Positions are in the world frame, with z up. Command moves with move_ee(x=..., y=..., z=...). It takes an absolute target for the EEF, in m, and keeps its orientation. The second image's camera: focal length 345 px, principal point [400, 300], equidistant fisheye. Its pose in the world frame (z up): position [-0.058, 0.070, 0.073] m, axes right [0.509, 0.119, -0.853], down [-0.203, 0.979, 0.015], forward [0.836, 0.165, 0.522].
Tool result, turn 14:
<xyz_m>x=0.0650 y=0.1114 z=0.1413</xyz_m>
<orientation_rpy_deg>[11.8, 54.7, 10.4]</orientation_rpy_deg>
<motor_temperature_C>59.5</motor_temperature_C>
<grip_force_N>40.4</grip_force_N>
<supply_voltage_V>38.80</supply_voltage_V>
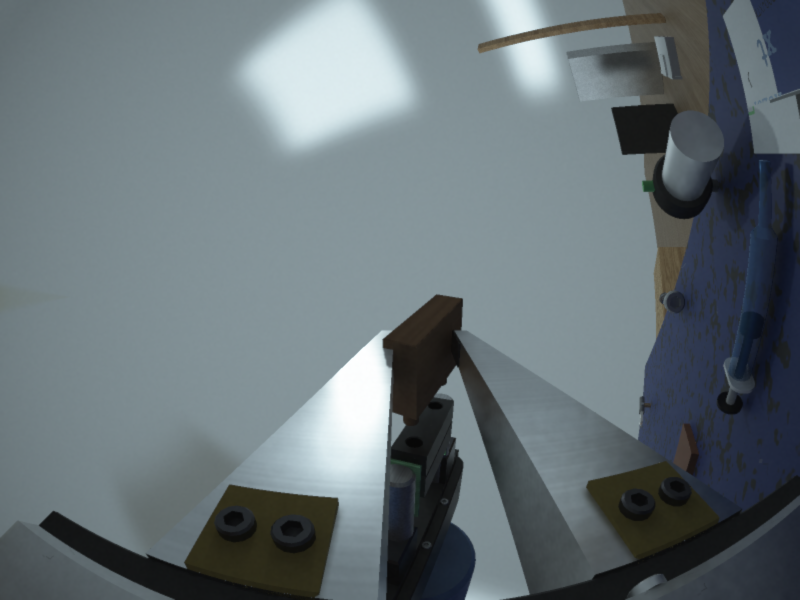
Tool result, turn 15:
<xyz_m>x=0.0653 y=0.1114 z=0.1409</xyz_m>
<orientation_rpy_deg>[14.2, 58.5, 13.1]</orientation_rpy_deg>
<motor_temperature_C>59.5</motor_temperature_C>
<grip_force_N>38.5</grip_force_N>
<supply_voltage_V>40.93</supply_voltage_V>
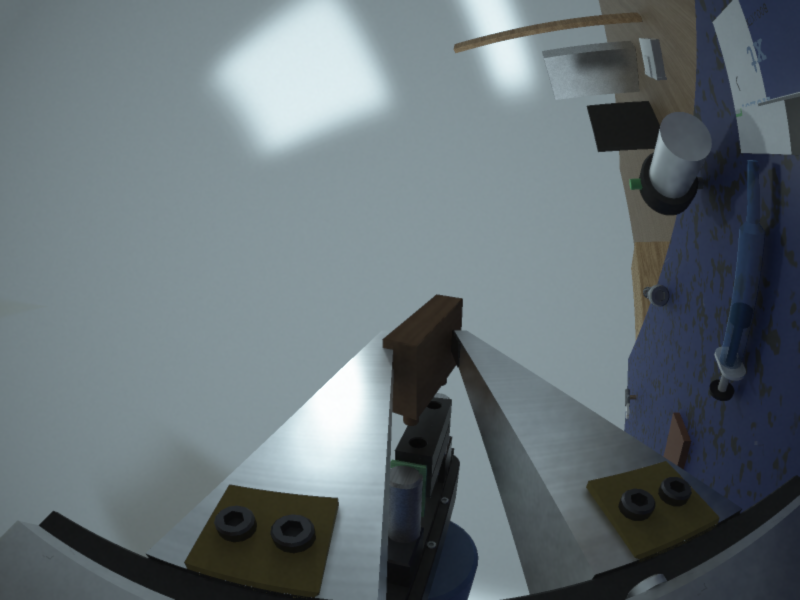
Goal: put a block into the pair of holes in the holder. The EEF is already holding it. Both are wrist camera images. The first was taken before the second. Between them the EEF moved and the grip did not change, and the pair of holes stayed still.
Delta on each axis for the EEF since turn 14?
x=0.0003 y=0.0000 z=-0.0004
